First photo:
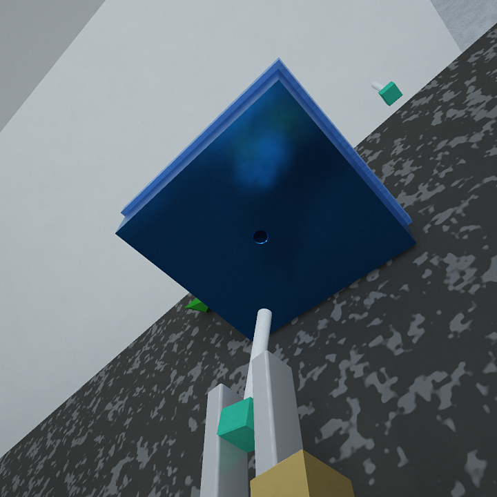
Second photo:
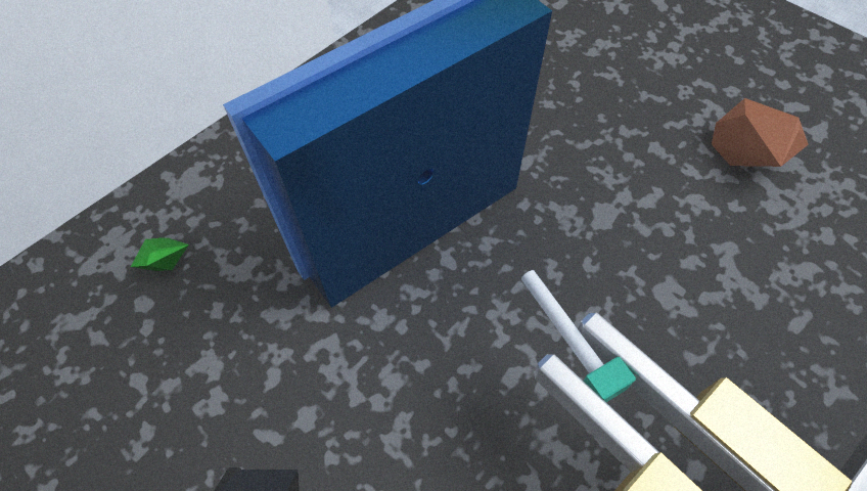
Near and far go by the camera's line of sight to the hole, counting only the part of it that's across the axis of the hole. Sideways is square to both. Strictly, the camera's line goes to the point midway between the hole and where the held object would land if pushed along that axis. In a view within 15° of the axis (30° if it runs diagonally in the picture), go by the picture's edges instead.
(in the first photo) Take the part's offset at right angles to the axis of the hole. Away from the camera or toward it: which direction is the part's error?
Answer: Toward the camera.

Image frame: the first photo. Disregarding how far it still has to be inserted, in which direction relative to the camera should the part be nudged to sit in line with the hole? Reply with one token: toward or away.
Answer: away

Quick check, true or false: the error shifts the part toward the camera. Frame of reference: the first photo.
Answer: True

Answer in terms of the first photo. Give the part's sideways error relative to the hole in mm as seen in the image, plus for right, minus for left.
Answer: +3 mm

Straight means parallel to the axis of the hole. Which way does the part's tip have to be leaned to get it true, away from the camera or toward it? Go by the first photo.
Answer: Away

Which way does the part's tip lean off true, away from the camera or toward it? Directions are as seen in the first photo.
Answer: Toward

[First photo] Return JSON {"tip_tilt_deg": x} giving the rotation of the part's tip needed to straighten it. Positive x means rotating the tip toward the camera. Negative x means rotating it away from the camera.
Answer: {"tip_tilt_deg": -5}

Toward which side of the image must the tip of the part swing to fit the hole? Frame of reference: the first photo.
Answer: Left

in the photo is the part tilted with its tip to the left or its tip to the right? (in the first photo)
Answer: right
